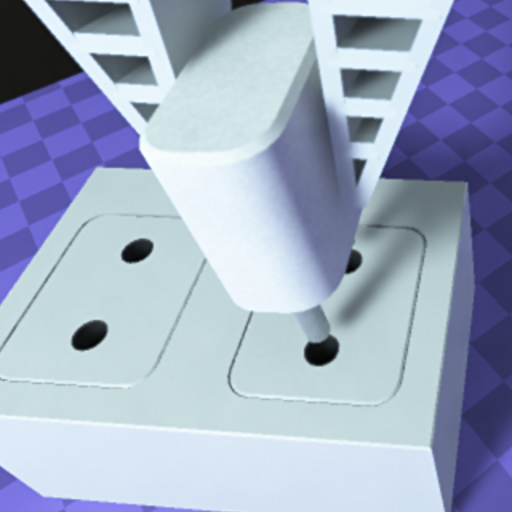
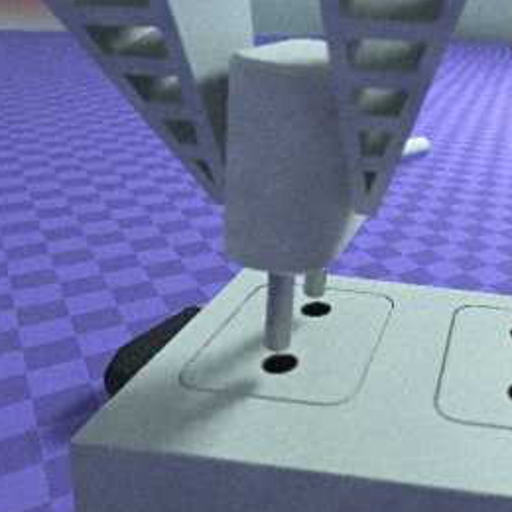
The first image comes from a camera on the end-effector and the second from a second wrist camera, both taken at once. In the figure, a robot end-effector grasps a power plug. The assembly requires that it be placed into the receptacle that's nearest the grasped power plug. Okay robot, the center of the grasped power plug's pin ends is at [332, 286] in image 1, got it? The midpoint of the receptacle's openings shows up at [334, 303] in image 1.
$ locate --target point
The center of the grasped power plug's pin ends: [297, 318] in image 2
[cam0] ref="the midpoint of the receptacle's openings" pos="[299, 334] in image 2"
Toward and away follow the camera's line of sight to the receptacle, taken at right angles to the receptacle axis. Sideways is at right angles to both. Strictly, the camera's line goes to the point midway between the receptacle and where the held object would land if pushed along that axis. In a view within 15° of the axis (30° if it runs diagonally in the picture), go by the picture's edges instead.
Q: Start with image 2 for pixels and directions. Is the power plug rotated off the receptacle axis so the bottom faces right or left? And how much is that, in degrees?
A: left, 2.9 deg

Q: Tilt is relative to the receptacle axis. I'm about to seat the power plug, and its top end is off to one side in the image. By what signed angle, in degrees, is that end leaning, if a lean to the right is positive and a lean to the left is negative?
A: 2.9°

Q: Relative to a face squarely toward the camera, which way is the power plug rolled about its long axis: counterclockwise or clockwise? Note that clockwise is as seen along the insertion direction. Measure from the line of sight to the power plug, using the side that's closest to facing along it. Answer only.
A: clockwise

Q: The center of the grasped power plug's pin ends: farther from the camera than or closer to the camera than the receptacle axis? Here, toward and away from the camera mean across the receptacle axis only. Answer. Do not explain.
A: closer

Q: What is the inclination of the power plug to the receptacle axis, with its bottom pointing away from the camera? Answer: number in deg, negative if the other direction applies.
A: 1.1

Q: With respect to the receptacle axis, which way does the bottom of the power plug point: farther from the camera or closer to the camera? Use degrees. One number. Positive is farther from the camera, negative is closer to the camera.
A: 1.1
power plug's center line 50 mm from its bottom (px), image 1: [240, 68]
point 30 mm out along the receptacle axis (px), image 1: [298, 196]
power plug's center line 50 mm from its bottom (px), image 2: [315, 52]
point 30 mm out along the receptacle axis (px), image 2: [301, 185]
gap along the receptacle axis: 0.004 m
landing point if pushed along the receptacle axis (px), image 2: [297, 337]
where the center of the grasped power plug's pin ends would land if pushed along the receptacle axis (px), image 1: [336, 298]

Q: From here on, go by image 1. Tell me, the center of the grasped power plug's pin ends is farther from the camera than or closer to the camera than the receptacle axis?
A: farther
